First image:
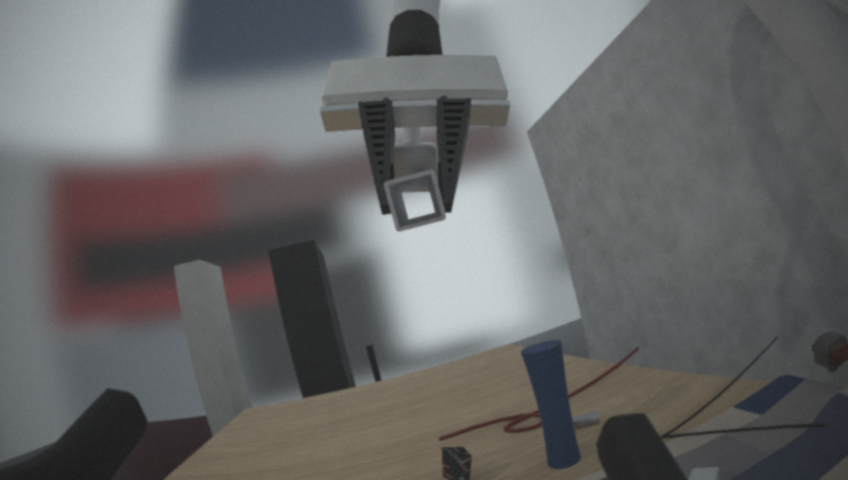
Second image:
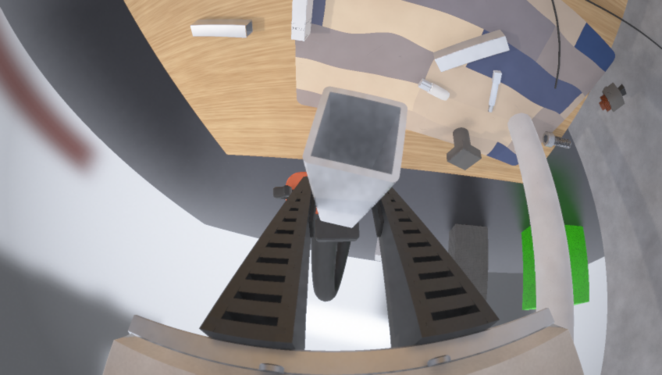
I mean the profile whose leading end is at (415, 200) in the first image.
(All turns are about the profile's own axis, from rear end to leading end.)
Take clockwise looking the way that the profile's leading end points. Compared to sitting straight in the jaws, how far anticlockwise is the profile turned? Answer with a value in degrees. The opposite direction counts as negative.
-13
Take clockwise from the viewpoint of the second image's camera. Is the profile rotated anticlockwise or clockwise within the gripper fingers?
clockwise
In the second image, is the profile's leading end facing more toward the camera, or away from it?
away
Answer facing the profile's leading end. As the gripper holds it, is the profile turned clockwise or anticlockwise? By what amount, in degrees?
anticlockwise, 13°
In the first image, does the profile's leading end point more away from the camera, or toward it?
toward
